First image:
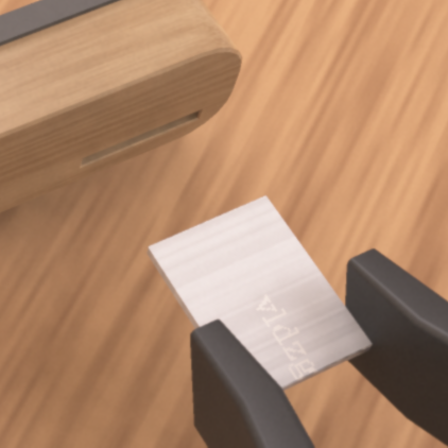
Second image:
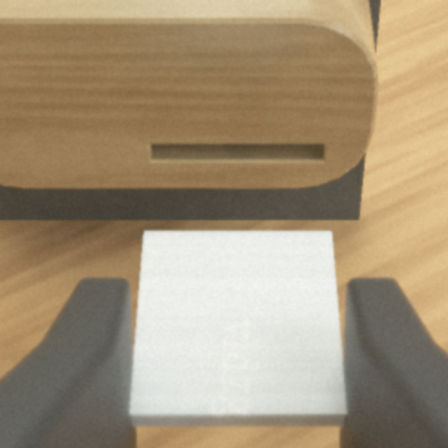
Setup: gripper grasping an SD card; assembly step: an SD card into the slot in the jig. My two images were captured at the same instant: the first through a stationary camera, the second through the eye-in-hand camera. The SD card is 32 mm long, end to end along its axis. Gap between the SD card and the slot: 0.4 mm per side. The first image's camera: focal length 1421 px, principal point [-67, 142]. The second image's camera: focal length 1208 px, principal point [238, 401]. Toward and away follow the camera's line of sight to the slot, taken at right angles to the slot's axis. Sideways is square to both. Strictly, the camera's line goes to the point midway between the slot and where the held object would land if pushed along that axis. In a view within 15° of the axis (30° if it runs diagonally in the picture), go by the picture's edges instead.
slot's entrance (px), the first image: [141, 138]
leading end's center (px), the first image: [206, 223]
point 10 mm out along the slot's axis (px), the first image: [169, 181]
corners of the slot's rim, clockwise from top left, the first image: [83, 158], [200, 110], [198, 118], [81, 166]
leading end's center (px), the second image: [237, 236]
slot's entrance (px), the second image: [237, 153]
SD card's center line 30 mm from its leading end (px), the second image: [238, 407]
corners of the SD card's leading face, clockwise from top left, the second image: [144, 230], [331, 230], [330, 242], [145, 243]
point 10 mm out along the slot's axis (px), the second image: [237, 198]
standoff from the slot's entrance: 21.5 mm
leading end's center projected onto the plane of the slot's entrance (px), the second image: [237, 134]
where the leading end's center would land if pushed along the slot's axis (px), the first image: [144, 128]
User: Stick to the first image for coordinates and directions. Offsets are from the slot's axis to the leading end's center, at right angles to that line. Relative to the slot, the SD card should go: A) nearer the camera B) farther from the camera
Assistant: B
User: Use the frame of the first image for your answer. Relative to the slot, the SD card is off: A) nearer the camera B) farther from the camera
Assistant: A
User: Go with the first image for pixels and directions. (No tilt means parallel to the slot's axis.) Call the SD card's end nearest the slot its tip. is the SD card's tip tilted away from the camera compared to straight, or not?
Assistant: yes
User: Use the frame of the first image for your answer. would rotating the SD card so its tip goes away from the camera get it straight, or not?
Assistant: no
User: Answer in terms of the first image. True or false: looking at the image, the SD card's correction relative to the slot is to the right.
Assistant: False
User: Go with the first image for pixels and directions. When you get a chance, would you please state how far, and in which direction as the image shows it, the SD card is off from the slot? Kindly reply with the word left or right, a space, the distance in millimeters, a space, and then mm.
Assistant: right 1.4 mm
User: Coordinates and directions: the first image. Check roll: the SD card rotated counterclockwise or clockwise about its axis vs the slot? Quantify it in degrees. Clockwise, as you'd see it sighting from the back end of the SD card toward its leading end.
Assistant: 0°
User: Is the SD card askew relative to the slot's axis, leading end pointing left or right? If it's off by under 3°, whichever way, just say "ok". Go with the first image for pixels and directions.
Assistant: ok
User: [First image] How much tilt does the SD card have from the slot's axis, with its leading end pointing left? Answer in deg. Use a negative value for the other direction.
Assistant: 1
